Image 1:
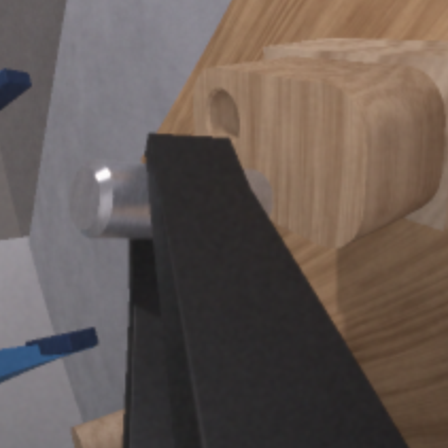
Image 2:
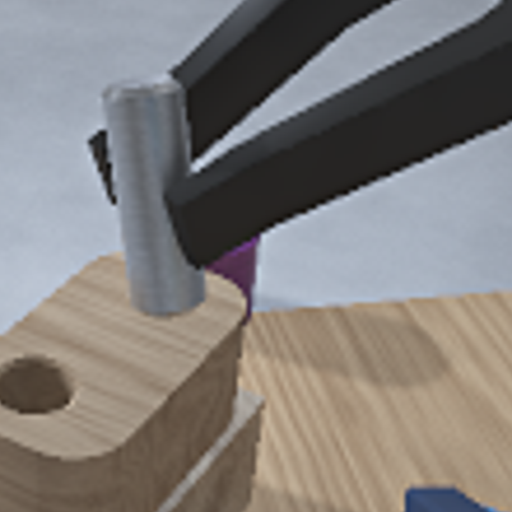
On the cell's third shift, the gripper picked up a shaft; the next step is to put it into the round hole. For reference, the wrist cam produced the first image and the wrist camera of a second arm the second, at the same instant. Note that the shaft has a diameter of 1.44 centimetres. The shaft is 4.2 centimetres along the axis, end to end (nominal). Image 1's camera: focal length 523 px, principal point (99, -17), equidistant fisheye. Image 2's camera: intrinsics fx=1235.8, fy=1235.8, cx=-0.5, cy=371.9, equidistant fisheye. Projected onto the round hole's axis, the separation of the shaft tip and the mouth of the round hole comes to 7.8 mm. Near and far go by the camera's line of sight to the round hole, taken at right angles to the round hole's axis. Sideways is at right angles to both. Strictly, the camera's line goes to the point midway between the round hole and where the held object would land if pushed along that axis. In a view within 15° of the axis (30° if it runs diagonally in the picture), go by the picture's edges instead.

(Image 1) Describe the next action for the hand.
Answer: Swing the shaft's tail end 12° down in the image and 13° away from the camera, pivoting on its tip. Shift the shaft 21 mm up in the image and 19 mm away from the camera. Then slide it straight in.
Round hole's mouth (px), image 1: (221, 119)
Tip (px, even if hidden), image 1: (253, 201)
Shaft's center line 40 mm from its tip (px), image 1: (95, 198)
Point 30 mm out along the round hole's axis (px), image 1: (115, 136)
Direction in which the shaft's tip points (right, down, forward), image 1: [0.86, 0.24, 0.44]
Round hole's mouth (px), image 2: (34, 384)
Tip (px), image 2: (170, 307)
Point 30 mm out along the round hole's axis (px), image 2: (33, 242)
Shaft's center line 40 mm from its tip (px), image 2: (142, 94)
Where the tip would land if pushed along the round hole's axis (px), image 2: (167, 341)
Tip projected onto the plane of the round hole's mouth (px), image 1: (280, 192)
